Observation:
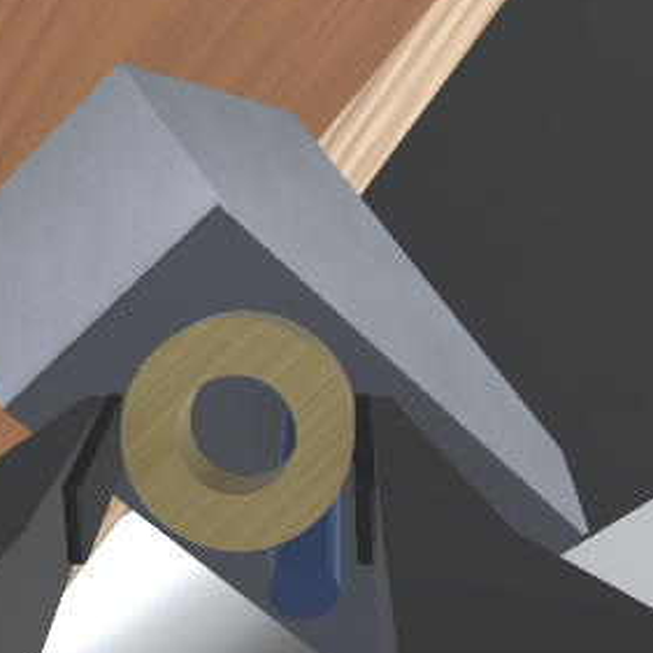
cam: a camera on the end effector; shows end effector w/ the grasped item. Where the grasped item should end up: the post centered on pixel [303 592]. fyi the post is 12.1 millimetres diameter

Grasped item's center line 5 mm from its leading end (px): (240, 427)
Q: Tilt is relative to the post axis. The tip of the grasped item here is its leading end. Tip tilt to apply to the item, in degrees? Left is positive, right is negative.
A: +5°
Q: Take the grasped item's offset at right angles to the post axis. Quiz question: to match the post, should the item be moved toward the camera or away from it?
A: Away from it
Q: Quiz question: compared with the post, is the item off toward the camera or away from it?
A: Toward it
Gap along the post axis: 16 mm
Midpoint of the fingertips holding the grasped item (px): (239, 427)
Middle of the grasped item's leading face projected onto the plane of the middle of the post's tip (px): (254, 363)
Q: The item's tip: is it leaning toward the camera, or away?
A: away
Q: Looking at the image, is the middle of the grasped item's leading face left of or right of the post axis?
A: Left
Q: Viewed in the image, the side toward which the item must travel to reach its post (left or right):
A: Right
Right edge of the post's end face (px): (339, 594)
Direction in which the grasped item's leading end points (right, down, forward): [0.06, -0.02, 1.00]
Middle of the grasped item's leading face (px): (246, 419)
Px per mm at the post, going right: 5.9
